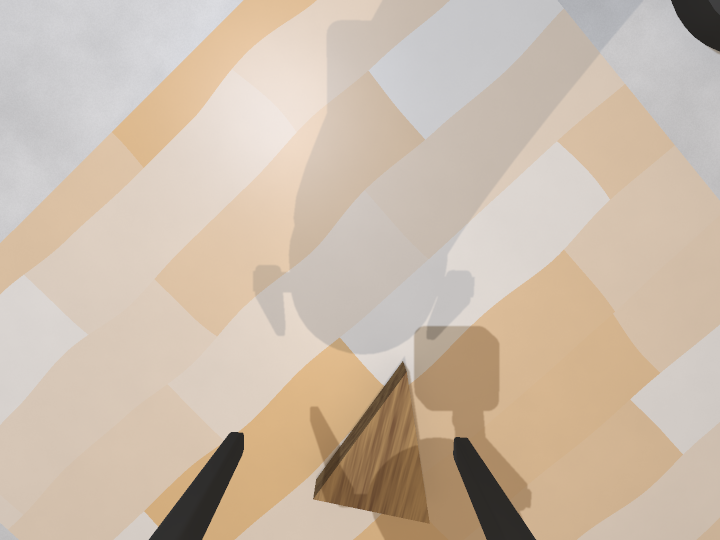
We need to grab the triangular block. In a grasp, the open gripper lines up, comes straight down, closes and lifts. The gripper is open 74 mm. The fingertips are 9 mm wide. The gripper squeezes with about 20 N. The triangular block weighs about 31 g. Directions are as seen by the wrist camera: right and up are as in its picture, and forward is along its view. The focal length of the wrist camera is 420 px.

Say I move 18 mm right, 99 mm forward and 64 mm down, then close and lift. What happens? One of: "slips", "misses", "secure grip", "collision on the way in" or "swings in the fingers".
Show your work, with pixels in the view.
Open fingertips: (321, 481) and (447, 484)
Their height above the table: 6 mm
Way in: a finger hits the triangular block at (313, 499).
Answer: collision on the way in
